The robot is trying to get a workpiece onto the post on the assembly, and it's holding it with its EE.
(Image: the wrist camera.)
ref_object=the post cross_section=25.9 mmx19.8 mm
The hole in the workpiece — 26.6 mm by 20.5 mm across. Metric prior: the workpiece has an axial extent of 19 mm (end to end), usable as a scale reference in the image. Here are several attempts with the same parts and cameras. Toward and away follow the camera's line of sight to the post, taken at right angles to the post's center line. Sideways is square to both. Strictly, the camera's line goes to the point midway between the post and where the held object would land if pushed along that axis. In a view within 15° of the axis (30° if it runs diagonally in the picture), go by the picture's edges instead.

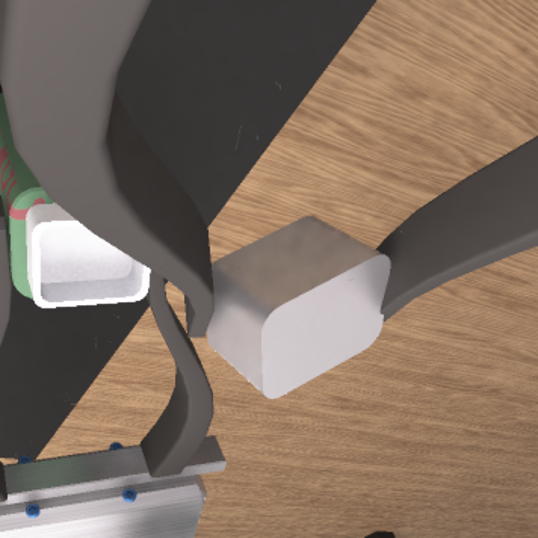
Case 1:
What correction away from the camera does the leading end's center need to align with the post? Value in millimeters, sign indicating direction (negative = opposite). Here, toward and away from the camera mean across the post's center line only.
-19.6
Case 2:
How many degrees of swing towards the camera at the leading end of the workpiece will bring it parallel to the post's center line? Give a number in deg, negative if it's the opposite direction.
-8.9
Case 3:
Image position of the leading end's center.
[262, 284]
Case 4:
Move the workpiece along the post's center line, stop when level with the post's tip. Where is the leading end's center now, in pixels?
[237, 256]

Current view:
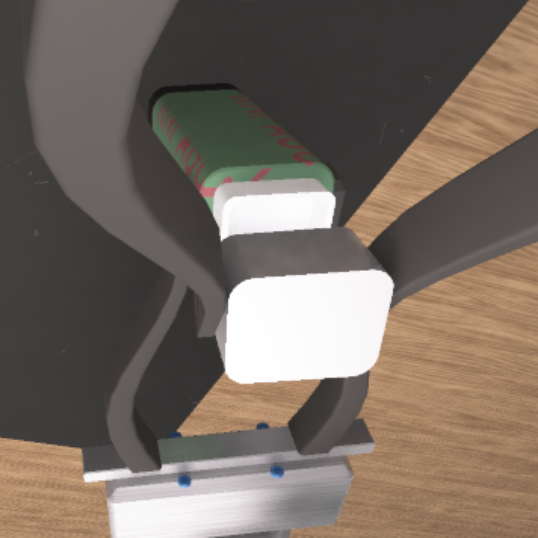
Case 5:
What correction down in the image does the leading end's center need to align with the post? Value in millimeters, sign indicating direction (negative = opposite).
-0.9
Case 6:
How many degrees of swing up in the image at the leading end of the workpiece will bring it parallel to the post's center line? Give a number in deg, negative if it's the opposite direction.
-0.9
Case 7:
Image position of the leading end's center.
[281, 281]
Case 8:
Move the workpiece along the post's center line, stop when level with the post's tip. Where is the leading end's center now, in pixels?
[253, 239]

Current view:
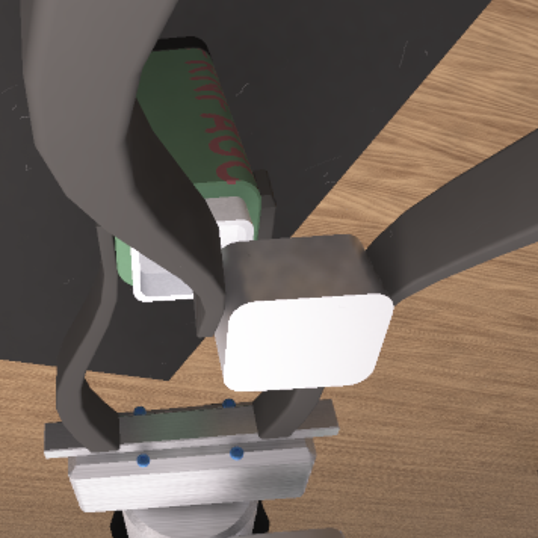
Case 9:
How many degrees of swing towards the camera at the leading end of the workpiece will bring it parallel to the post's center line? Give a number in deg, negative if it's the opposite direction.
0.0
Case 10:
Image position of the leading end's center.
[282, 284]
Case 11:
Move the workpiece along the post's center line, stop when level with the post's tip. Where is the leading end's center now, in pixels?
[272, 255]

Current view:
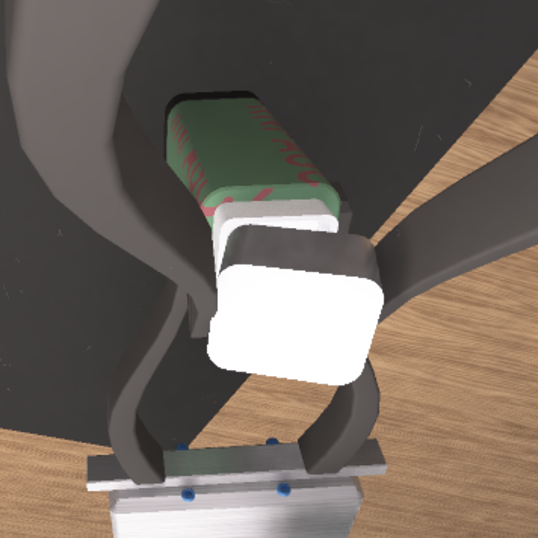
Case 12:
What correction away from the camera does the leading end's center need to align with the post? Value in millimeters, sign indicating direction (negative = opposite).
1.7
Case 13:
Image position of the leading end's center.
[292, 280]
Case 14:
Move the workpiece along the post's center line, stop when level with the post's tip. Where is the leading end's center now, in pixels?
[276, 250]
